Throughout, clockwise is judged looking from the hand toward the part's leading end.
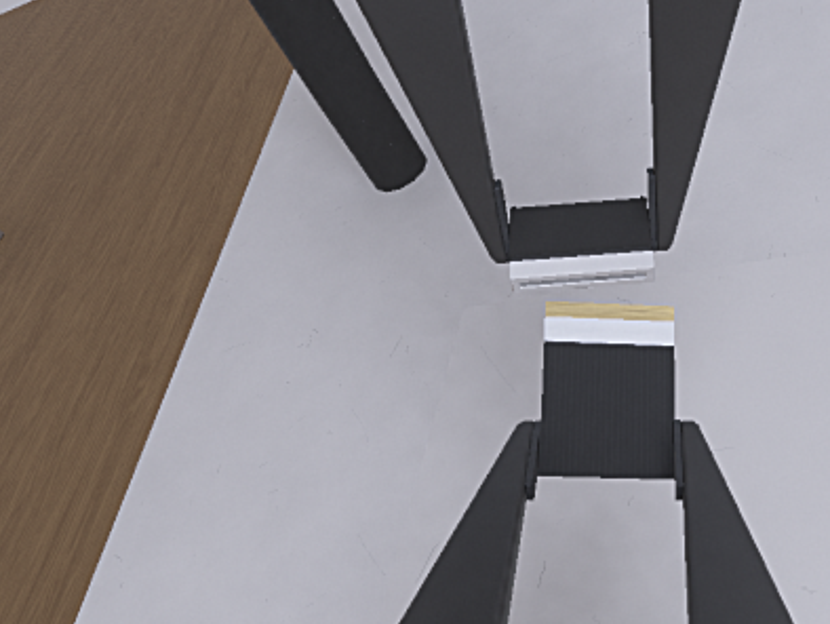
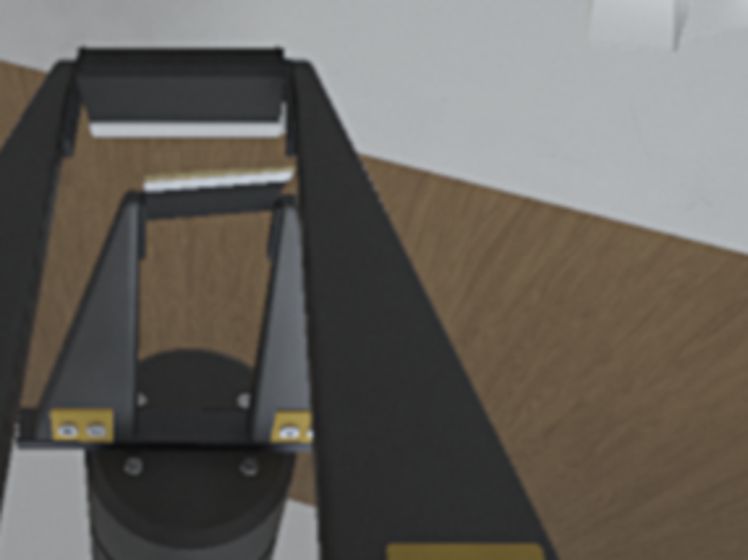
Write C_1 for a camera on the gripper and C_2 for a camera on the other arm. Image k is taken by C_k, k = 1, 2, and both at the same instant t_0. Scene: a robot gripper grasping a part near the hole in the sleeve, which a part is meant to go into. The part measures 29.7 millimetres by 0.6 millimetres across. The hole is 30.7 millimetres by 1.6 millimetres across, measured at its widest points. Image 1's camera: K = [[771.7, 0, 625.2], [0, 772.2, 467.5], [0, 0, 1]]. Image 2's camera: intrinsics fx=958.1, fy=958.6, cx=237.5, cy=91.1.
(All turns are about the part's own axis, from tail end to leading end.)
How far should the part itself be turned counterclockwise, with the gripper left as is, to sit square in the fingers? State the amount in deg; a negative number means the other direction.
6
